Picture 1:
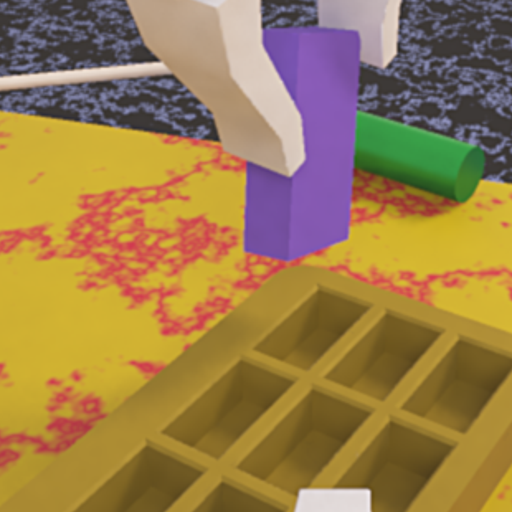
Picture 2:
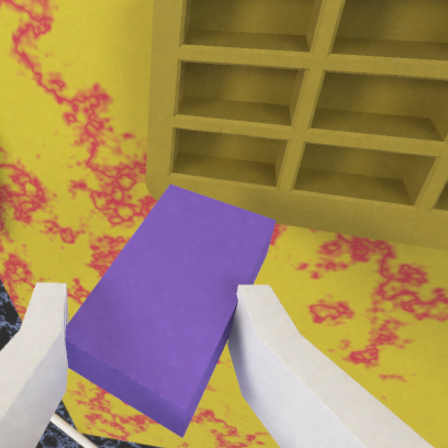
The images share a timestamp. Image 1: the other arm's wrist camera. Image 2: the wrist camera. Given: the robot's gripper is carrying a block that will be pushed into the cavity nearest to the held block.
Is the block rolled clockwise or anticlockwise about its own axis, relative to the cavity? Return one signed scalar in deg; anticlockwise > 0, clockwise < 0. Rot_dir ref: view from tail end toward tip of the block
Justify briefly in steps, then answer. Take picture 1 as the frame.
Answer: Across its tip, its midline runs from x=275, y=240 to x=319, y=250
Matched to the cavity, that would run from x=275, y=240 to x=319, y=250
So it's rolled about 0°
Final answer: 0
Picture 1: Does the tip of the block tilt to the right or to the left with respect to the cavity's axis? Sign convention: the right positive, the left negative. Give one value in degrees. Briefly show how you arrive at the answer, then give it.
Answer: Tip at x=297, y=245
50 mm back along its center line: x=305, y=81
If it were straight, that would be at x=294, y=95
The difference has a component of 10.9 px to the right
At about 3.47 px/mm, that's 10.9 / 3.47 = 3.1 mm
Its tail end leans asin(3.1 / 50) = 4° that way, so its tip points to the left
Final answer: -4
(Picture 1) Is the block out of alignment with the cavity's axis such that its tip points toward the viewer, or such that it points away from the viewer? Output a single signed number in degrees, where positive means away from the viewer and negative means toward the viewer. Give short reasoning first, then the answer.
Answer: If it were straight, the block would be seen about 58° from end-on
It's seen about 75° from end-on
Its tail end leans 75 - 58 = 17° away from the viewer, so its tip points toward the viewer
Final answer: -17
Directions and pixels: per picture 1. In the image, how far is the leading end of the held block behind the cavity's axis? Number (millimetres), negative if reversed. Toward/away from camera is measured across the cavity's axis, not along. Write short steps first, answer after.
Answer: Picture 1: tip at x=297, y=245, cavity at x=312, y=325
Picture 2: tip at x=217, y=218, cavity at x=225, y=159
Let g be the gap along the axis, d the offset away from picture 1's camera, and s the offset to the right in picture 1
s ≈ -4.4 mm
In picture 1 it looks 24.4 mm out along the axis: 0.8 g + 0.6 d = 24.4
In picture 2 it looks -0.4 mm across the axis (right is positive): -0.86 d - 0.51 s = -0.4
Solving: g = 28.2 mm, d = 3.1 mm
Final answer: 3.1
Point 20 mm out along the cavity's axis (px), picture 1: x=312, y=272
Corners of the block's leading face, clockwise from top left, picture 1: x=243, y=251, x=305, y=230, x=348, y=239, x=288, y=261
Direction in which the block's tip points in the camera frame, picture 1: [-0.05, 0.97, 0.26]
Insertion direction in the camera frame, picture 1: [0.01, 0.85, 0.53]
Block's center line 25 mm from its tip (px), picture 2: x=186, y=271
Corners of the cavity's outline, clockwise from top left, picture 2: x=175, y=130, x=287, y=142, x=276, y=188, x=171, y=174
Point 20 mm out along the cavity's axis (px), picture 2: x=222, y=191
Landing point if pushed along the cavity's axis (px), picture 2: x=223, y=171
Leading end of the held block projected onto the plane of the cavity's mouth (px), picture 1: x=298, y=319
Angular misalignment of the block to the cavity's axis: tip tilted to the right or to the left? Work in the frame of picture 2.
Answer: Right
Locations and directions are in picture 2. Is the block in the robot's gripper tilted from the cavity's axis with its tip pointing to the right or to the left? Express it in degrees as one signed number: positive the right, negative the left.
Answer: 17
